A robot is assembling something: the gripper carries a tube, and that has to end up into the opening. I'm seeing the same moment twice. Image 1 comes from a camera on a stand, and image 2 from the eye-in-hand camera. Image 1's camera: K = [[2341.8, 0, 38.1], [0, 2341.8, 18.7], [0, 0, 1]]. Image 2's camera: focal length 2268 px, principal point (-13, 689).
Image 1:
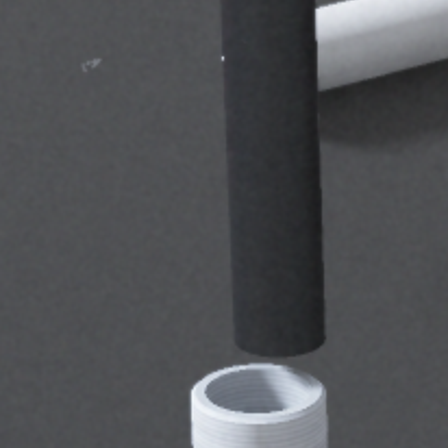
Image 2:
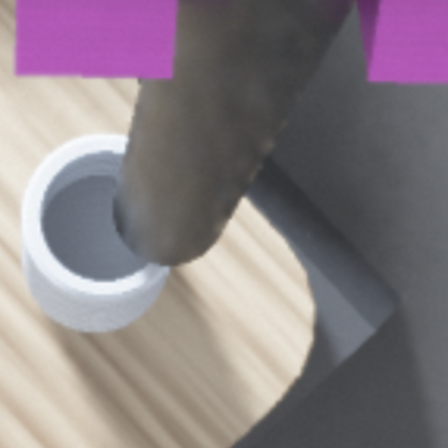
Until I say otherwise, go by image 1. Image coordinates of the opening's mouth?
(258, 390)
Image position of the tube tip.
(279, 338)
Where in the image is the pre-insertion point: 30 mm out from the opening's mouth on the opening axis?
(246, 77)
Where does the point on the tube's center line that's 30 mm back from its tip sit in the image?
(268, 27)
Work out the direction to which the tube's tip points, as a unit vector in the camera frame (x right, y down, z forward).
[0.06, 0.96, 0.27]
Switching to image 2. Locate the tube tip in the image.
(170, 208)
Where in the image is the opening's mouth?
(104, 216)
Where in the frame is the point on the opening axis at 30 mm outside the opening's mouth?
(121, 139)
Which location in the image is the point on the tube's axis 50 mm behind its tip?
(232, 51)
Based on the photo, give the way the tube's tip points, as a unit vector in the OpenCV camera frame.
[0.02, -0.05, 1.00]
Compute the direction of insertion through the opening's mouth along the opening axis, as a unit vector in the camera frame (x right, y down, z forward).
[0.02, -0.05, 1.00]
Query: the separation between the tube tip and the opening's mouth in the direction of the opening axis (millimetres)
3 mm
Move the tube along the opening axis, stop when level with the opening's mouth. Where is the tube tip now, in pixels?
(167, 215)
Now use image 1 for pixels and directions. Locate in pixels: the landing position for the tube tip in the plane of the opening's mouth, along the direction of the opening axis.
(280, 370)
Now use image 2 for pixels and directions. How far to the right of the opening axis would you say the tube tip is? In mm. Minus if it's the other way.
5
